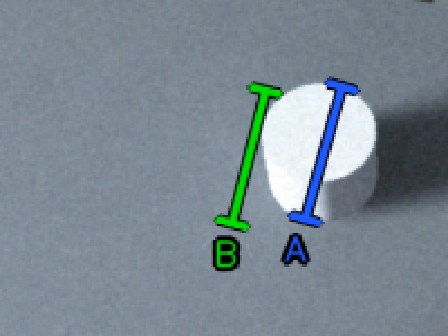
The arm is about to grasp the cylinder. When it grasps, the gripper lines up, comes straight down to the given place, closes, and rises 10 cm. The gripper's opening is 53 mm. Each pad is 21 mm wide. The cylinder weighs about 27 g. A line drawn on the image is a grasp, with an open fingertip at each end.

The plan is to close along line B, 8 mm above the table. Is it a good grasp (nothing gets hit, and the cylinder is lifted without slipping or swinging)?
No
